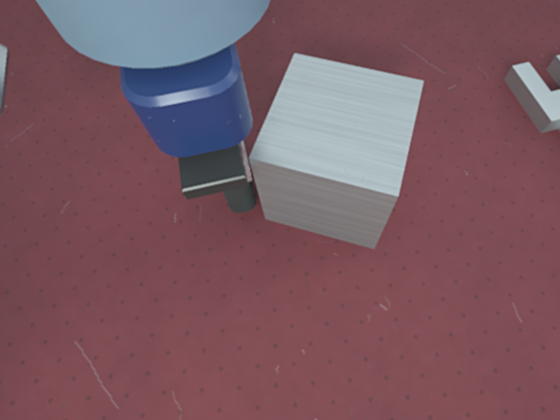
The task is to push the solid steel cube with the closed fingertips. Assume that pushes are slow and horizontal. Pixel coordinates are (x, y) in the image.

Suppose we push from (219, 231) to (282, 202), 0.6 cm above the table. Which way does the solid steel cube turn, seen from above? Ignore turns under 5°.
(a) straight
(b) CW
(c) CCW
a
